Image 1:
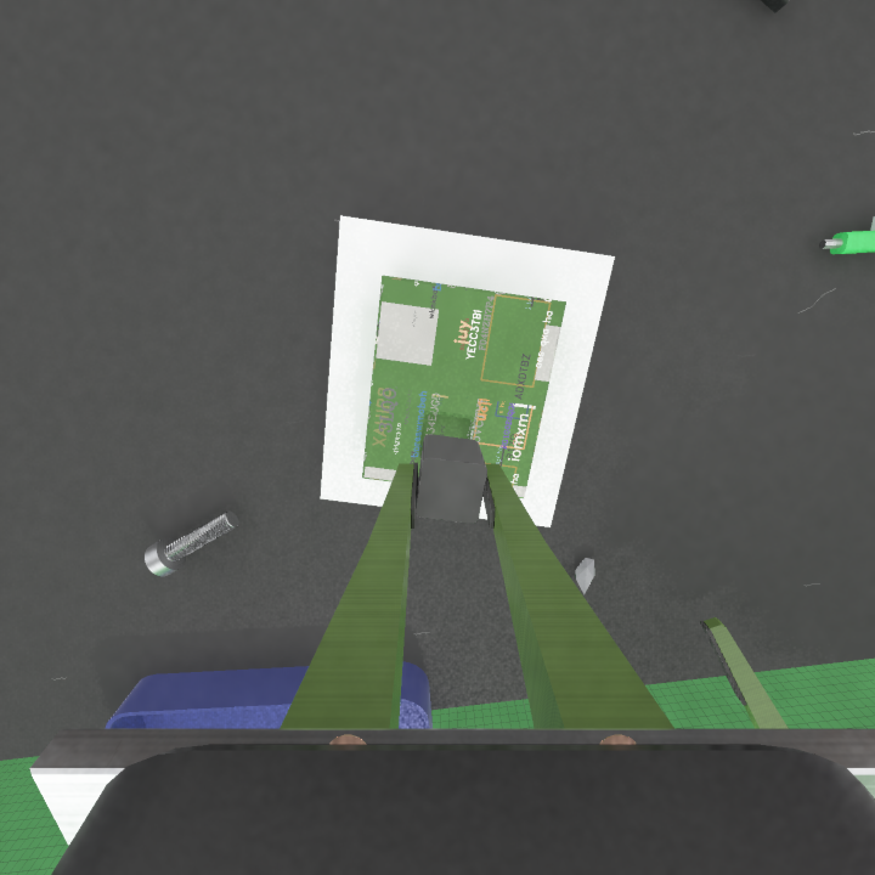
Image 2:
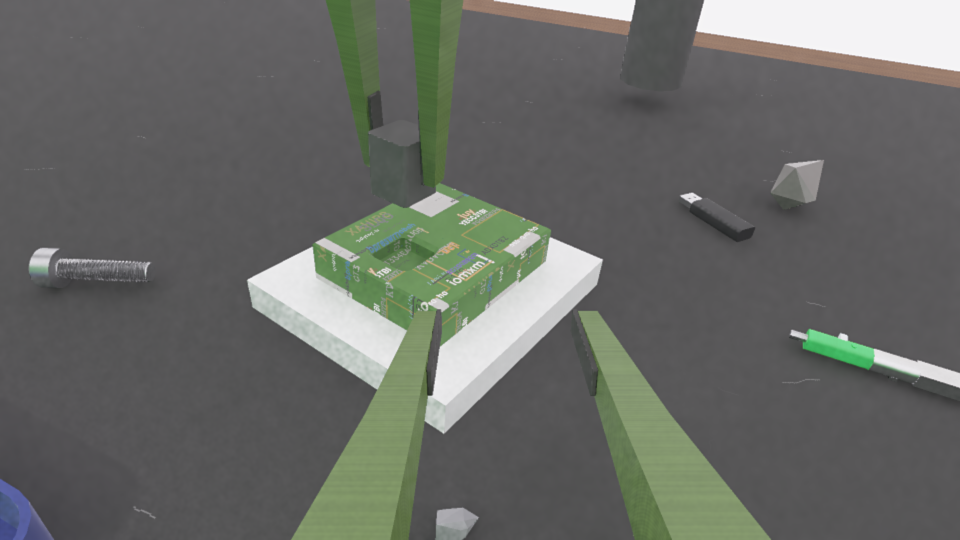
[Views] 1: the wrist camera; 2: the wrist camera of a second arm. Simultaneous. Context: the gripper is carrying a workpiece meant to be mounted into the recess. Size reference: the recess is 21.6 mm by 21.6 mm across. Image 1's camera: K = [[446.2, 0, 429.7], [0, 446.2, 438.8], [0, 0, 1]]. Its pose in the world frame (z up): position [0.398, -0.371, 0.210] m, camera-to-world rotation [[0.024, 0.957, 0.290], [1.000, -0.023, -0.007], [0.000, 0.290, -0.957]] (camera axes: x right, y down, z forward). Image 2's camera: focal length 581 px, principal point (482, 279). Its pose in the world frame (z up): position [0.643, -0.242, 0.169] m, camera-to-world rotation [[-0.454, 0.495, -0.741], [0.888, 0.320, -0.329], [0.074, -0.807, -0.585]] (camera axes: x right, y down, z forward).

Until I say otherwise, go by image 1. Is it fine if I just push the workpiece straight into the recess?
Yes. It's lined up and straight, so guide it straight in.
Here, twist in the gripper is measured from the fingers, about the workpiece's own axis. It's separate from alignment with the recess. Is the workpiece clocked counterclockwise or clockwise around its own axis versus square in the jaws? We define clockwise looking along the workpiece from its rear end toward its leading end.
Clockwise
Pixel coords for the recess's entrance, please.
(445, 440)
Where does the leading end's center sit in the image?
(448, 463)
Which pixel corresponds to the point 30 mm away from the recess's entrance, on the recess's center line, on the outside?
(448, 463)
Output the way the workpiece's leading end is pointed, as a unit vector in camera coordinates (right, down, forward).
[0.00, -0.29, 0.96]
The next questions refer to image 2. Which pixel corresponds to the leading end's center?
(403, 192)
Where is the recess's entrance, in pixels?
(403, 250)
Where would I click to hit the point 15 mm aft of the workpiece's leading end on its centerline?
(403, 159)
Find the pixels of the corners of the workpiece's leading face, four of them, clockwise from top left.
(368, 192), (402, 176), (438, 192), (405, 209)
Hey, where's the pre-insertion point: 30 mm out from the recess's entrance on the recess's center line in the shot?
(403, 192)
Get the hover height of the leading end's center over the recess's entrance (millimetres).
29.7
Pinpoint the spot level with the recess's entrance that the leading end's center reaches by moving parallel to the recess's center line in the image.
(404, 250)
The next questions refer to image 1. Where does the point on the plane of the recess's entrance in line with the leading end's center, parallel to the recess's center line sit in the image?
(445, 440)
